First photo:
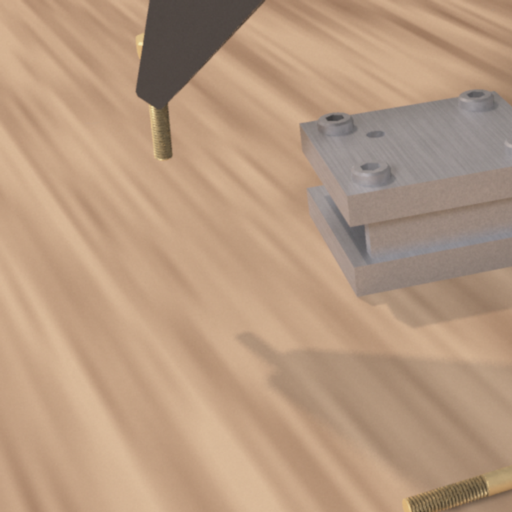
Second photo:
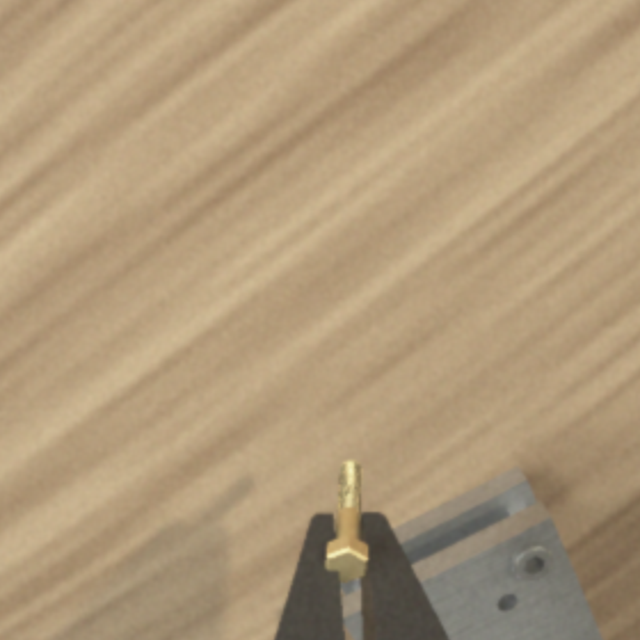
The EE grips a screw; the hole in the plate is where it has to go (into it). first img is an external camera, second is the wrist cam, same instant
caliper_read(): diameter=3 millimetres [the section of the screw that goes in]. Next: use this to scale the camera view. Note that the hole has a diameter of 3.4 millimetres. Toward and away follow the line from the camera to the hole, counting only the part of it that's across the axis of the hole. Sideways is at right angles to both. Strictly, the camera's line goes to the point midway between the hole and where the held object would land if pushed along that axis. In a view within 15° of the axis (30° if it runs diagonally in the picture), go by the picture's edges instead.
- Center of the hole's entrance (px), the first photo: (375, 134)
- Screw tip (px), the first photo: (163, 156)
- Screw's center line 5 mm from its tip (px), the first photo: (160, 129)
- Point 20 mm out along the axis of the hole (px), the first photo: (366, 22)
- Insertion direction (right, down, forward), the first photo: [0.06, 0.88, 0.48]
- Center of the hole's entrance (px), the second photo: (507, 602)
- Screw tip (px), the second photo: (351, 468)
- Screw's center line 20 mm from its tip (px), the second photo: (346, 562)
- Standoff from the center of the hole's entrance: 7 mm
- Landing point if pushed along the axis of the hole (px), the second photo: (345, 448)
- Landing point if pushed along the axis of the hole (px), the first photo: (169, 194)
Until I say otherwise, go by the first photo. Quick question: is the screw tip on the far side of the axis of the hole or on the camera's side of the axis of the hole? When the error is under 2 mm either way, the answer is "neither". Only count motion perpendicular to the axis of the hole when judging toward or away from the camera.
Camera's side
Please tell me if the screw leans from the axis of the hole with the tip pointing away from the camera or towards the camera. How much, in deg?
Away, 10°
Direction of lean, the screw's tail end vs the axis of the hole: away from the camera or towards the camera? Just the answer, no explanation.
Towards
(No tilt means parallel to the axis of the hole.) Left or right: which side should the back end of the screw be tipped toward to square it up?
Left
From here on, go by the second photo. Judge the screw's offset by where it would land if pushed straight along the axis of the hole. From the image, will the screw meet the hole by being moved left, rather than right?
No
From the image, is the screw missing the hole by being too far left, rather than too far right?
Yes
